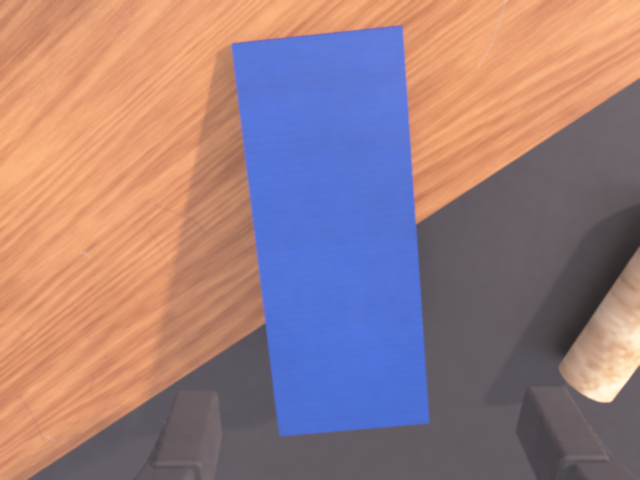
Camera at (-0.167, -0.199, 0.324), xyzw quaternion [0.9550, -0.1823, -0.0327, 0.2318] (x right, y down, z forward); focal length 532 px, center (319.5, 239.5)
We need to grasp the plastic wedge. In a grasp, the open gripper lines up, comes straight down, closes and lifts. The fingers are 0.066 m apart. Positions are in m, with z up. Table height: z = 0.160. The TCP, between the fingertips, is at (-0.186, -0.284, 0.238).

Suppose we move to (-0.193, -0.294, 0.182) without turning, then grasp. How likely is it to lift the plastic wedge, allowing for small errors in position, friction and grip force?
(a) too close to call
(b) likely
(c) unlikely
b

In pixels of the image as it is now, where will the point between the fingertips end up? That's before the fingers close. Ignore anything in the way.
(339, 311)

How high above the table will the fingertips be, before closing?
0.022 m
